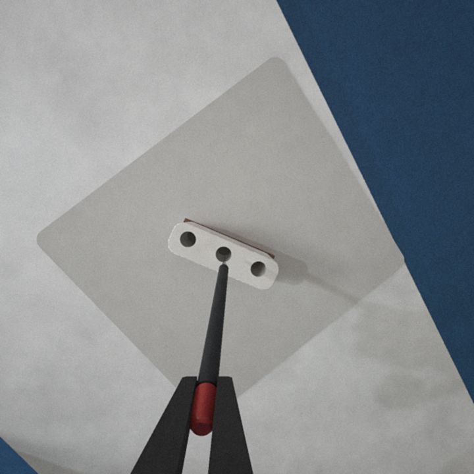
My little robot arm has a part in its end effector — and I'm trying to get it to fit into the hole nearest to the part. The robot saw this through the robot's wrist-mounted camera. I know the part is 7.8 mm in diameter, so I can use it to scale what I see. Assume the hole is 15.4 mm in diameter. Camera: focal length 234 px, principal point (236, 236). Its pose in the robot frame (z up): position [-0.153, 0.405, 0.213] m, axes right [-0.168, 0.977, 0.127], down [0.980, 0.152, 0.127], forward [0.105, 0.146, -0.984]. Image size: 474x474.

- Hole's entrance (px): (223, 254)
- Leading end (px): (224, 260)
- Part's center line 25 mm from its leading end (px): (223, 272)
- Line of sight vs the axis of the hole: 9°
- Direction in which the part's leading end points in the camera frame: [0.00, -0.28, 0.96]
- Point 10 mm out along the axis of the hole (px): (223, 256)
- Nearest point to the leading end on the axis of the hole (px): (222, 258)
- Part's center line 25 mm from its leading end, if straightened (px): (224, 266)
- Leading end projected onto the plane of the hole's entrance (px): (225, 255)
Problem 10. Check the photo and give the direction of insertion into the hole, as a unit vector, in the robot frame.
[0.02, 0.10, -0.99]
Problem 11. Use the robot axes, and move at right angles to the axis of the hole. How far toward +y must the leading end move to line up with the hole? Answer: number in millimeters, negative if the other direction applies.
-2
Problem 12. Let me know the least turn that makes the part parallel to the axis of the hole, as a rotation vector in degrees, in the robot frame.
[0, -12, -1]
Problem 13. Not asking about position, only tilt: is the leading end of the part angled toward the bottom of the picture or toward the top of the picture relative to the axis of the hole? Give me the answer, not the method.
Up
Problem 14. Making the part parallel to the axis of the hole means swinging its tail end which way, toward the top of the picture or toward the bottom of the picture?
Up
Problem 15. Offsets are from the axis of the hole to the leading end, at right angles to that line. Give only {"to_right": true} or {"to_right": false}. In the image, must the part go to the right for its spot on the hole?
{"to_right": false}
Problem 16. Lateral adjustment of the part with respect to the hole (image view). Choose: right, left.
Left
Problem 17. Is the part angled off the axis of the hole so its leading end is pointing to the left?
No
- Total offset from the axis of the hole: 2 mm
